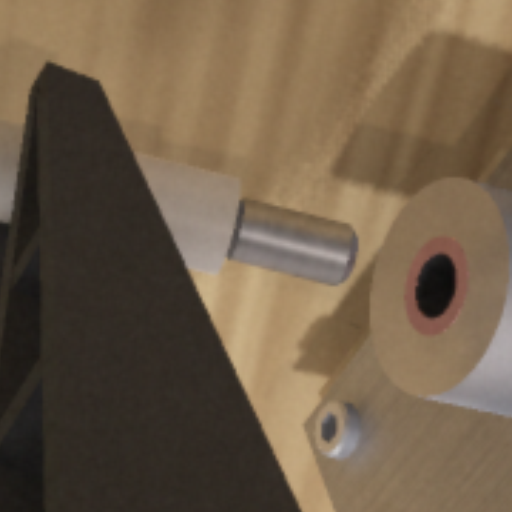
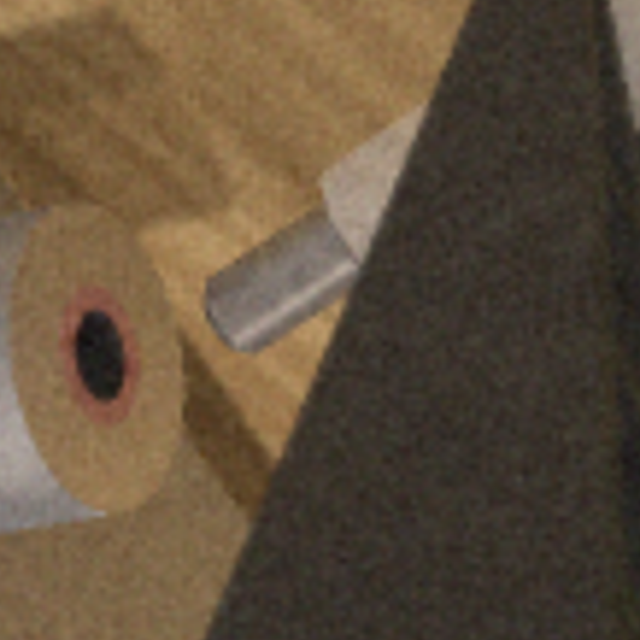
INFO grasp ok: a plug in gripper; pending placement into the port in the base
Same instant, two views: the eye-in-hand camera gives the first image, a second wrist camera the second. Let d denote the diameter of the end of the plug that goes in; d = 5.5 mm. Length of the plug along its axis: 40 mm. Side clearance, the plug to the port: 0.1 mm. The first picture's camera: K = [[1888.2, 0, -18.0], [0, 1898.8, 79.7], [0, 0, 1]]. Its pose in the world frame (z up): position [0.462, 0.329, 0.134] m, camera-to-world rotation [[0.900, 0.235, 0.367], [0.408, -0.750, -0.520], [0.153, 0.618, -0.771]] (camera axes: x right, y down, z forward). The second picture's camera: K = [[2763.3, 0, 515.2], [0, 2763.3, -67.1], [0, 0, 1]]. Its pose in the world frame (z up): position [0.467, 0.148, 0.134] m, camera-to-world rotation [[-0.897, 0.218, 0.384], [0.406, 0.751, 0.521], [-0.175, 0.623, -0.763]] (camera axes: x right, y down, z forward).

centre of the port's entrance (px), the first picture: (436, 285)
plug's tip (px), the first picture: (351, 257)
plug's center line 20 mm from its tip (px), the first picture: (124, 200)
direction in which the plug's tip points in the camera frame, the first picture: [0.97, 0.24, 0.00]
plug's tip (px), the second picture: (223, 322)
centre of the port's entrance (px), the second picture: (100, 356)
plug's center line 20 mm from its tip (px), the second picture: (485, 148)
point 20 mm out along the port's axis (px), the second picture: (384, 301)
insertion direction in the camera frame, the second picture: [-0.90, 0.22, 0.38]
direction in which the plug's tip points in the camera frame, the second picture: [-0.80, 0.55, 0.24]
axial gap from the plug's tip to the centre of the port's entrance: 8.6 mm
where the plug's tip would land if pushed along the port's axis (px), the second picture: (105, 345)
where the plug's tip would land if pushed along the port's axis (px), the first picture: (432, 277)
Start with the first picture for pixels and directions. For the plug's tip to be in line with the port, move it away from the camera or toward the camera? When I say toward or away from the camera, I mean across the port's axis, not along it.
toward
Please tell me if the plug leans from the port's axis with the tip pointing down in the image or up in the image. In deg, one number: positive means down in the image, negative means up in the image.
0.4
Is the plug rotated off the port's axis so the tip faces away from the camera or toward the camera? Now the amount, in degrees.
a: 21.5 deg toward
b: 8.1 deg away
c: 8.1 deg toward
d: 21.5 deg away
a
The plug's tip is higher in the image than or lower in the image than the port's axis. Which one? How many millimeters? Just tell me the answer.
0.6 mm higher
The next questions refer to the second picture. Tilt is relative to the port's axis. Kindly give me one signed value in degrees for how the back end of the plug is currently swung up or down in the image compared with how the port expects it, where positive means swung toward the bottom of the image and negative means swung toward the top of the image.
-20.9°
